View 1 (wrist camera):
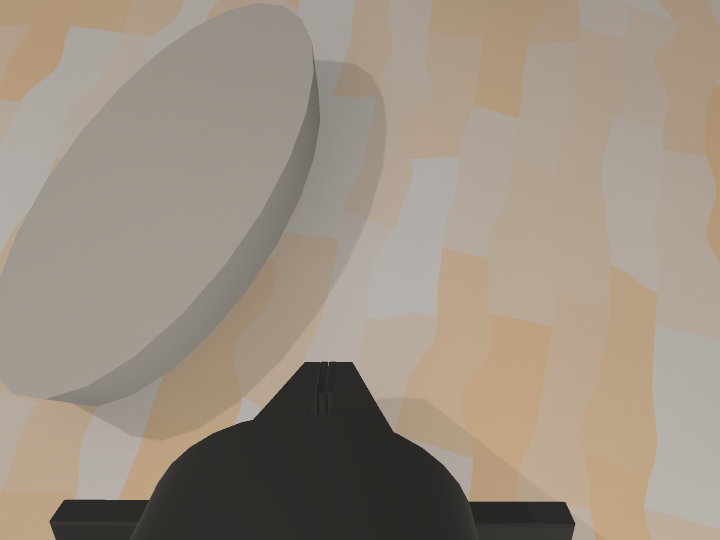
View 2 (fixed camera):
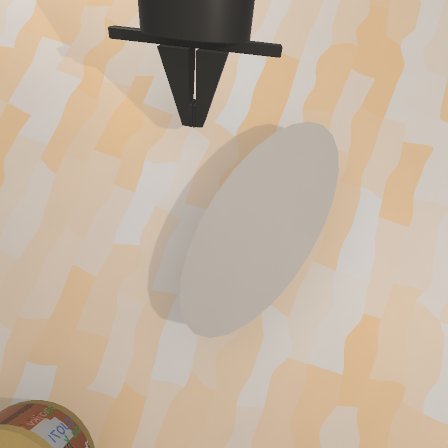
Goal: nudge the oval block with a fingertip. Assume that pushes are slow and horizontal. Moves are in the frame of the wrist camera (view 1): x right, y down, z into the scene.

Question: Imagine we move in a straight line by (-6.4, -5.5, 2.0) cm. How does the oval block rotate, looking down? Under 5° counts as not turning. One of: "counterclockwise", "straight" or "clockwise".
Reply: clockwise

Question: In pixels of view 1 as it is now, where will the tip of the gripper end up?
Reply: (145, 205)
